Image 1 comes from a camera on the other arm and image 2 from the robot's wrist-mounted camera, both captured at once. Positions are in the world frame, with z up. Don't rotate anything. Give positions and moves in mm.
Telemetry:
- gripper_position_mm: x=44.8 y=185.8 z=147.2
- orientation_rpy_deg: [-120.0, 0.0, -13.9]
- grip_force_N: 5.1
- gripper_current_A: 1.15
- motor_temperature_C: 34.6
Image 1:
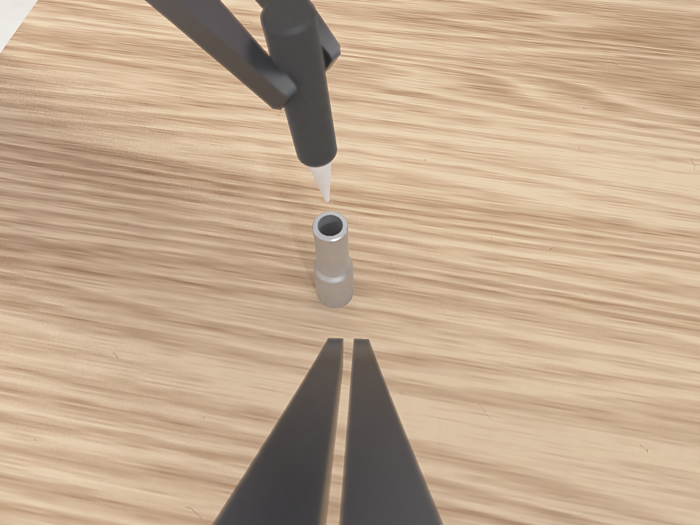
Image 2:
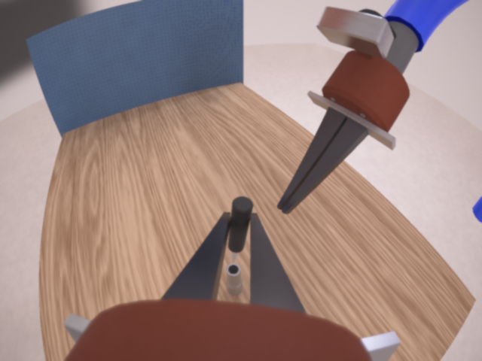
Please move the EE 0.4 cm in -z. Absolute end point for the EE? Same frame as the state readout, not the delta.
x=44.8 y=185.8 z=143.2
